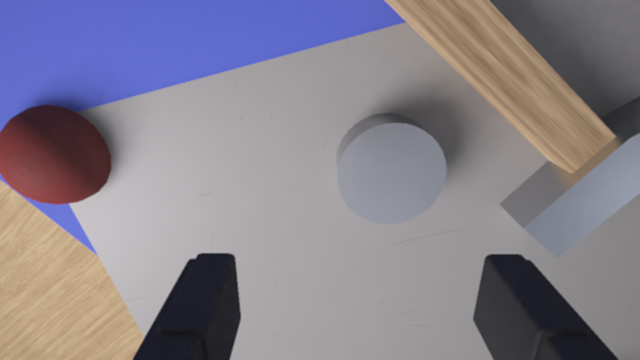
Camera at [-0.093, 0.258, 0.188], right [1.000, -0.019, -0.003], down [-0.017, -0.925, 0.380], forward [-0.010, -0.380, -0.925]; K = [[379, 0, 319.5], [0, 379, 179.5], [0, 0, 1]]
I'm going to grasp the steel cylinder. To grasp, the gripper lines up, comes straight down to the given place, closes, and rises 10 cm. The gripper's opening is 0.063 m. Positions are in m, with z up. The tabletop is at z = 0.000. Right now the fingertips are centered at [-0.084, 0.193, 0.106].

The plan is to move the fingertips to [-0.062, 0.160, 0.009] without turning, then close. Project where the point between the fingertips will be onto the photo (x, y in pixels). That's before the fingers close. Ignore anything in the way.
[381, 221]

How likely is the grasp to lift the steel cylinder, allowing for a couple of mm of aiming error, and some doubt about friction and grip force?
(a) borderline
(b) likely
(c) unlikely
c

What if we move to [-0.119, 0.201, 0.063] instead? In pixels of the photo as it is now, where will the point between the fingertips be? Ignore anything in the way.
[252, 194]

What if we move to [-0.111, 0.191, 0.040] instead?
[281, 194]
